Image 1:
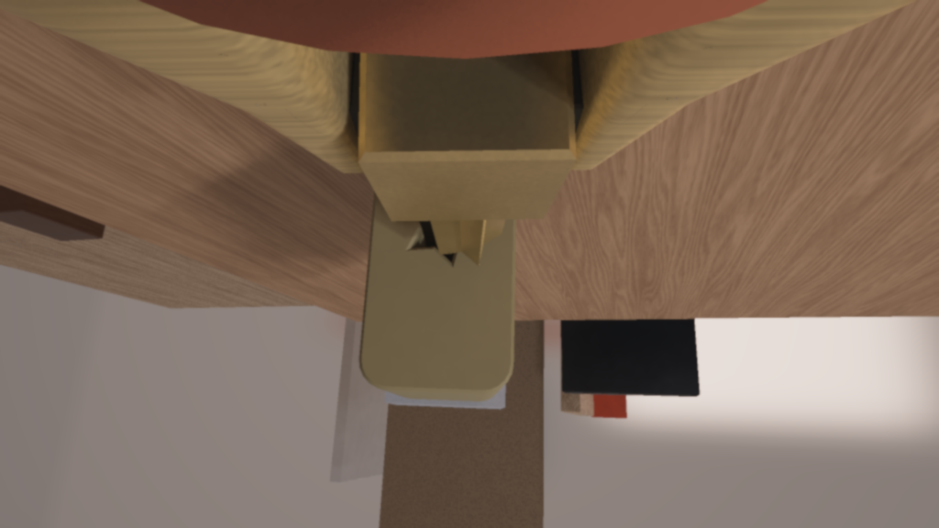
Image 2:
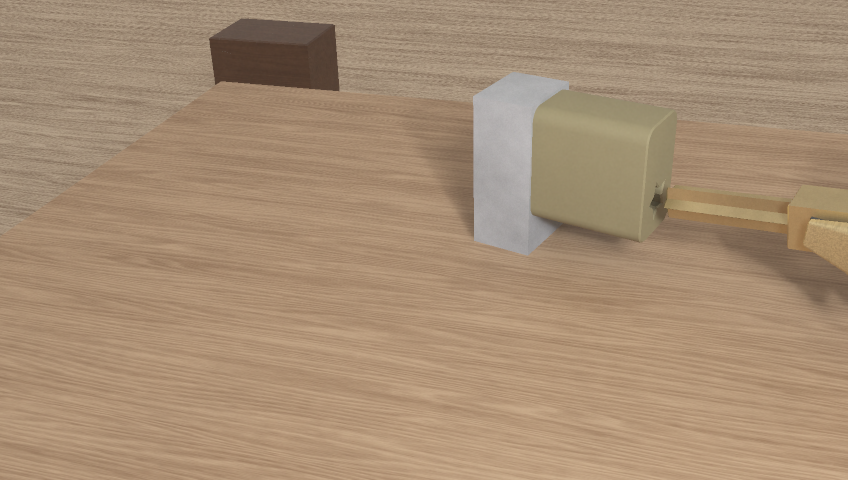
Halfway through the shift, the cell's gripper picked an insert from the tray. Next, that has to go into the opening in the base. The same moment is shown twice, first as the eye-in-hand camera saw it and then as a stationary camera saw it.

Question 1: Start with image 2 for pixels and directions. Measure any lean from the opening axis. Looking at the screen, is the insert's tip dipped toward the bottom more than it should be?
Yes
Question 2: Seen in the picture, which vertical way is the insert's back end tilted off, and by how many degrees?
Up, 5°
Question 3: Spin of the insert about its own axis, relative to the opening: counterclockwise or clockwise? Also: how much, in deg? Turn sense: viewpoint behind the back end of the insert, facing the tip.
3 degrees counterclockwise
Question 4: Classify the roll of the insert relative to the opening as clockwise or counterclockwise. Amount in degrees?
3 degrees counterclockwise
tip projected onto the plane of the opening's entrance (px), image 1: (467, 244)
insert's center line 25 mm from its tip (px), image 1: (467, 215)
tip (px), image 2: (668, 199)
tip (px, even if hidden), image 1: (467, 235)
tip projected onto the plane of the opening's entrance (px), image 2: (652, 196)
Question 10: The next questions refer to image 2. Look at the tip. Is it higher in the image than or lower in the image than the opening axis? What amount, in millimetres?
1 mm higher
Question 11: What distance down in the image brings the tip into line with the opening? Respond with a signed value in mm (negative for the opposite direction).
+1
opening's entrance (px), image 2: (657, 198)
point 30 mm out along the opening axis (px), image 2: (703, 209)
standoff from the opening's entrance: 10 mm
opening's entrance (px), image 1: (441, 227)
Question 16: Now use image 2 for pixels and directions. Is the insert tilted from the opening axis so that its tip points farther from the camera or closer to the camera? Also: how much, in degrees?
3 degrees farther
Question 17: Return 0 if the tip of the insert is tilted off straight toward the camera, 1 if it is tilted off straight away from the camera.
1
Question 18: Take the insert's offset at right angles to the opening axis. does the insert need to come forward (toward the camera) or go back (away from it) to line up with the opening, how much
back, 11 mm
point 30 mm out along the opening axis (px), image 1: (436, 193)
